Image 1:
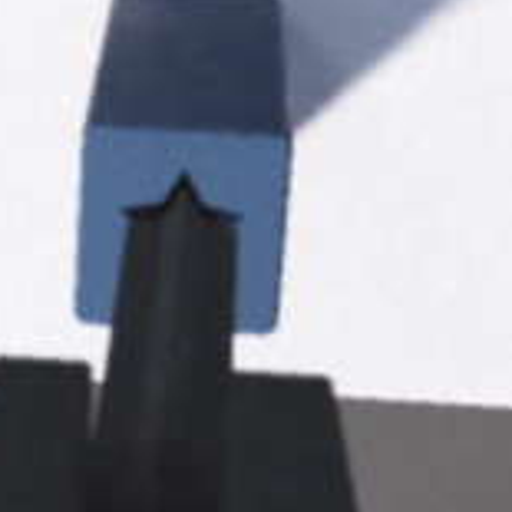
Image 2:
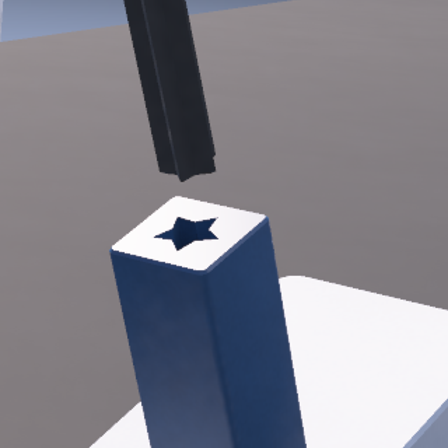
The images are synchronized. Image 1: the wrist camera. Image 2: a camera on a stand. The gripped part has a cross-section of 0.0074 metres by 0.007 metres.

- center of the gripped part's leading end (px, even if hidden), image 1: x=181, y=241
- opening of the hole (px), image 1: x=180, y=231
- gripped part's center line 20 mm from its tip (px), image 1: x=170, y=358
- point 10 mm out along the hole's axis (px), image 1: x=177, y=277
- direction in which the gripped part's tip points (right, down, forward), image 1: [0.12, -0.42, 0.90]
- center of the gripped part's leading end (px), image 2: x=191, y=169
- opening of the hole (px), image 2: x=188, y=232
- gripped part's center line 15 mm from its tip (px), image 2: x=168, y=58
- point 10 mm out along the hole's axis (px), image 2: x=175, y=162
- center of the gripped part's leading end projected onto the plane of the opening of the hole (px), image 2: x=203, y=236
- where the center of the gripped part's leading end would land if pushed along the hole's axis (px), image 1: x=184, y=199
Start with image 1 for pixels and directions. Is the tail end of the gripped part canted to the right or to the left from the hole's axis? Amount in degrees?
left, 1°
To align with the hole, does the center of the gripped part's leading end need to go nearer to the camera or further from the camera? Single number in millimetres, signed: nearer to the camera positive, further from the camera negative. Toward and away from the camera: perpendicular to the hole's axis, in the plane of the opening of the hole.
-2.4
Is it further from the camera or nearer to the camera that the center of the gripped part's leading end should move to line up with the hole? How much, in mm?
further, 2.4 mm
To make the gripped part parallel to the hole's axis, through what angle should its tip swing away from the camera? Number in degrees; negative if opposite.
2
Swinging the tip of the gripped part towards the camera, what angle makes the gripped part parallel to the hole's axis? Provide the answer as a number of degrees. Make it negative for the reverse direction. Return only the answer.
-2
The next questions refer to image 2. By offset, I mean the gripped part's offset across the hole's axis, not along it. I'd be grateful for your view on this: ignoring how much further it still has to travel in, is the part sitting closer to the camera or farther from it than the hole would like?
closer
